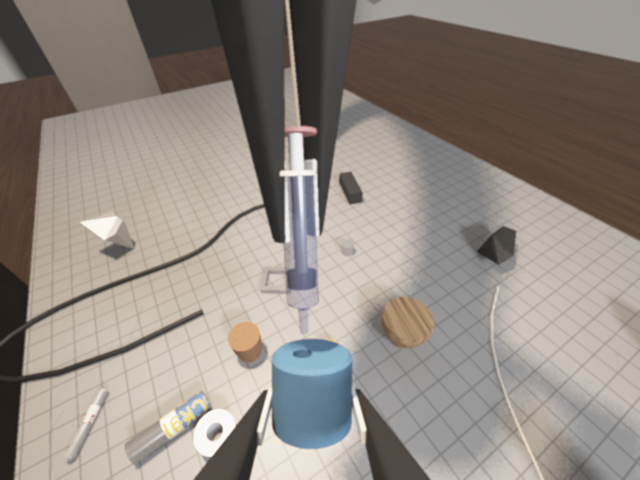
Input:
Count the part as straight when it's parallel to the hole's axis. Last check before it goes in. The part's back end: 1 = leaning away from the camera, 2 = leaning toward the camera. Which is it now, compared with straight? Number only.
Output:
2
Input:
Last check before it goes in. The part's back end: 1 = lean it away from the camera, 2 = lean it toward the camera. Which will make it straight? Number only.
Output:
1
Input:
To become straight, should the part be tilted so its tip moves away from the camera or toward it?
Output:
It should be tilted so its tip moves toward the camera.
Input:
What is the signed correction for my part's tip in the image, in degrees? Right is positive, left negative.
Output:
-2.6°
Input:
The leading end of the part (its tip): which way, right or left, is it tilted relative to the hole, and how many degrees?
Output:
Right, 2.6°
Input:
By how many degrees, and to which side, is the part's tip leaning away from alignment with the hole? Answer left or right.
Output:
2.6 degrees, right
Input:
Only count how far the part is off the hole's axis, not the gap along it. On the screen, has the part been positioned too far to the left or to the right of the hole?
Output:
It has been positioned too far to the right.
